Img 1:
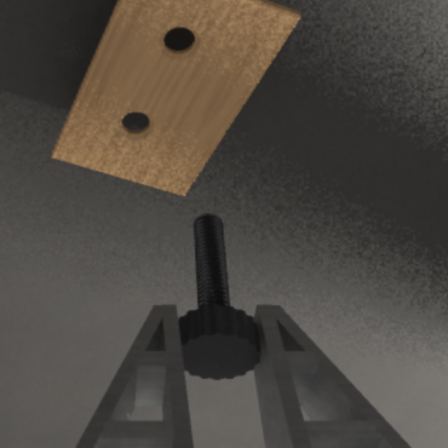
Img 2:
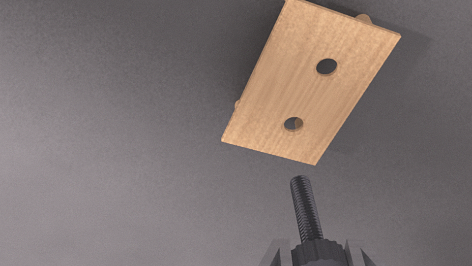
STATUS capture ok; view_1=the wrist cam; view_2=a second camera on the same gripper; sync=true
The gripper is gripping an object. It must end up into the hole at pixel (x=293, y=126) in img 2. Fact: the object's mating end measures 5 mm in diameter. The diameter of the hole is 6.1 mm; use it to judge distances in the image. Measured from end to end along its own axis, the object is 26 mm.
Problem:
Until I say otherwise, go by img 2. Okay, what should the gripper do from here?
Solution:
Move the object 1 mm to the right and 13 mm away from the viewer. Then slide it straight in.
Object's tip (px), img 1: (207, 222)
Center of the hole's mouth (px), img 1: (179, 43)
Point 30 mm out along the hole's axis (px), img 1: (190, 143)
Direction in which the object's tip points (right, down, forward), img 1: [0.06, -0.67, 0.74]
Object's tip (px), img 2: (299, 181)
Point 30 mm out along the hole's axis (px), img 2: (307, 200)
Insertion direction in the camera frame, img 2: [-0.03, -0.66, 0.75]
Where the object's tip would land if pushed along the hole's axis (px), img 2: (284, 92)
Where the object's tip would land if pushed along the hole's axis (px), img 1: (192, 96)
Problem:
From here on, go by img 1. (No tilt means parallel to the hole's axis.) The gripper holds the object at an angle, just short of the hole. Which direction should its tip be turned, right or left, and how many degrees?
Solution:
Left, 2.0 degrees
